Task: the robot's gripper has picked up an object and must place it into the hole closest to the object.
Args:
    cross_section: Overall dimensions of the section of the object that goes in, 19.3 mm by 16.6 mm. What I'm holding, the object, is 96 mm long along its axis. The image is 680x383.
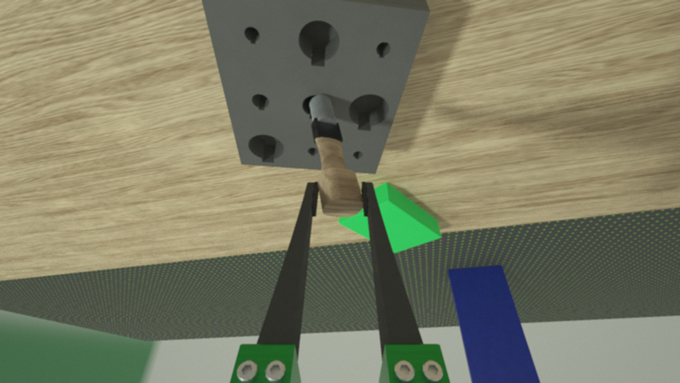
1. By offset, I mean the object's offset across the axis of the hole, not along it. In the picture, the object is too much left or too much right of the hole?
Too much right
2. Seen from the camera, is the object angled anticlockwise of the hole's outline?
No
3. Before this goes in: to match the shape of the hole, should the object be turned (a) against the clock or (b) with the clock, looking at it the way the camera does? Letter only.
a
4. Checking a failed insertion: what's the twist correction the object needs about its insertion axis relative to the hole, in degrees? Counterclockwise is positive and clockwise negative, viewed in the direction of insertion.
18.4°
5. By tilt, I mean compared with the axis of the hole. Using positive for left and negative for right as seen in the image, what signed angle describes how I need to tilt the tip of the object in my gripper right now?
-10.3°
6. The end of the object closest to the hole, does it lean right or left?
It leans left.
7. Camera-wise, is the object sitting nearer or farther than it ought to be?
nearer
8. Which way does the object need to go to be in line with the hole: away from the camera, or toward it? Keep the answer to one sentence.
It needs to go away from the camera.
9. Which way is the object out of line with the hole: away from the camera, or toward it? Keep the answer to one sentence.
It is out of line toward the camera.
